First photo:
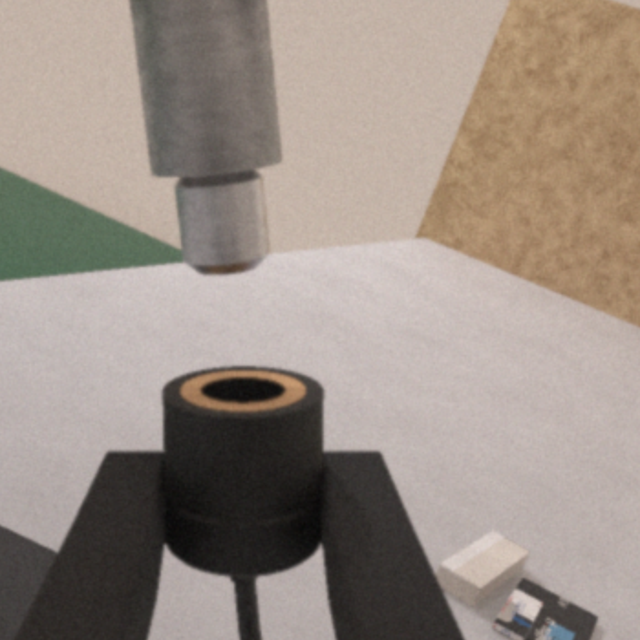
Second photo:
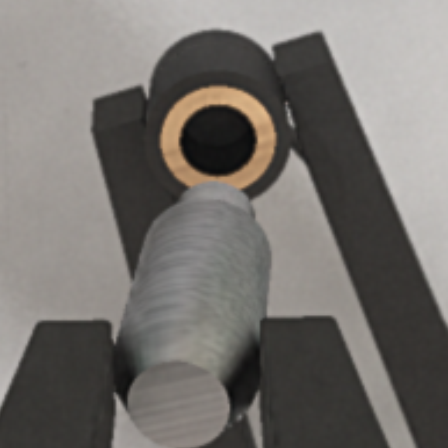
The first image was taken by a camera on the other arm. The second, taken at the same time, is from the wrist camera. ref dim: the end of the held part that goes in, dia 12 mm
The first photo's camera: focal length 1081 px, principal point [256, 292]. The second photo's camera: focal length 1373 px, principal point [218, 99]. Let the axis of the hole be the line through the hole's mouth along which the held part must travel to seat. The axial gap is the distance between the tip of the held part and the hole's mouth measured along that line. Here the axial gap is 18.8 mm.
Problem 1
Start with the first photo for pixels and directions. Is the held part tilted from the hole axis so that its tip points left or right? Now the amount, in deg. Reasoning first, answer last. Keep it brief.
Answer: Tip at [228, 268]
30 mm back along its center line: [203, 45]
If it were straight, that would be at [226, 44]
The difference has a component of 23.4 px left
At about 7.63 px/mm, that's 23.4 / 7.63 = 3.1 mm
Its tail end leans asin(3.1 / 30) = 6° that way, so its tip points right
Answer: 6° right
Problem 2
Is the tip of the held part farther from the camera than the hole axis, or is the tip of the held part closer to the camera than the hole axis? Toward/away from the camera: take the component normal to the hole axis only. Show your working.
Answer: The first photo: tip at [228, 268], hole at [243, 389]
The second photo: tip at [215, 213], hole at [218, 140]
Let g be the gap along the axis, d the offset away from the first photo's camera, and s the offset to the right in the first photo
s ≈ -2.1 mm
In the first photo it looks 16.6 mm out along the axis: 0.95 g + 0.32 d = 16.6
In the second photo it looks 10.7 mm out along the axis: 0.36 g - 0.9 d - 0.25 s = 10.7
Solving: g = 18.8 mm, d = -3.8 mm
Answer: closer
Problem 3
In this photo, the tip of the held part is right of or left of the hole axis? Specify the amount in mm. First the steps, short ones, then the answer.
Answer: Tip at [228, 268], hole at [243, 389]
Gap along the axis ≈ 18.8 mm
Pushed straight in, it lands at [228, 398]
Its miss has a component of 14.4 px left
Scale that way ≈ 6.98 px/mm
Offset = 14.4 / 6.98 = 2.1 mm
Answer: 2.1 mm left
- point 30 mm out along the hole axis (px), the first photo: [242, 183]
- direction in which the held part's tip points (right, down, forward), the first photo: [0.10, 0.97, 0.22]
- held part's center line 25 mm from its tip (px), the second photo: [199, 295]
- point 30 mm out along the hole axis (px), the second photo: [222, 217]
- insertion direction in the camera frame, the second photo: [-0.02, -0.33, 0.94]
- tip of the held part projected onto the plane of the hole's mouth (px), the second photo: [213, 166]
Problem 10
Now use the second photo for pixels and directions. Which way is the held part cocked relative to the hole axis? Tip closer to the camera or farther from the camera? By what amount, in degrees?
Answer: 1° closer
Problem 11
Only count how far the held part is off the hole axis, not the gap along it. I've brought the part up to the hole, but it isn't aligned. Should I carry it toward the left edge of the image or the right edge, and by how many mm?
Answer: The right edge, 0.9 mm
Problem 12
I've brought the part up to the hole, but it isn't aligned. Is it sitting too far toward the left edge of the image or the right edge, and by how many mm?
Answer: The left edge, 0.9 mm
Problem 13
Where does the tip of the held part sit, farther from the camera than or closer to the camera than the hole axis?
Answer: farther
